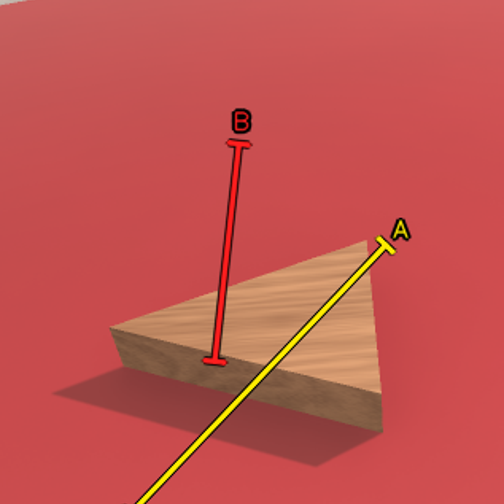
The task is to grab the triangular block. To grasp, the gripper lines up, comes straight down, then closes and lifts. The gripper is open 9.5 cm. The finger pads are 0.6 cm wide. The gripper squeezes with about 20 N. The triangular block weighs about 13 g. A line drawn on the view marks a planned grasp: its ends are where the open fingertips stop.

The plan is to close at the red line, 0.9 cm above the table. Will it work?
No.
